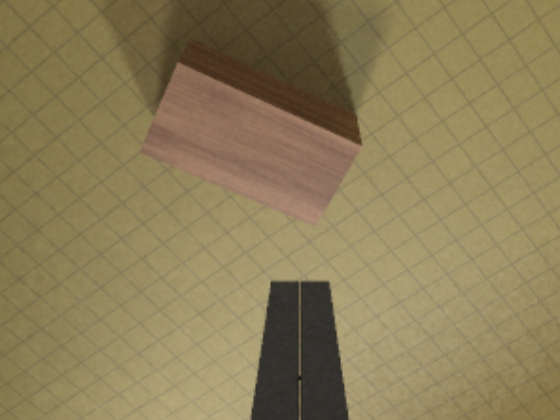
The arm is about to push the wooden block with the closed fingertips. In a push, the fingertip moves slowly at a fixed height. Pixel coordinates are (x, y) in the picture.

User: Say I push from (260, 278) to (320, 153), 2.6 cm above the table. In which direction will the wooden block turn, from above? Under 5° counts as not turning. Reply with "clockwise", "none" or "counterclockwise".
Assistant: counterclockwise

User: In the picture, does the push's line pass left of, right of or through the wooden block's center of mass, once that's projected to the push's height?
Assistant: Right of it

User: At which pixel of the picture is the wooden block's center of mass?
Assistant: (253, 132)
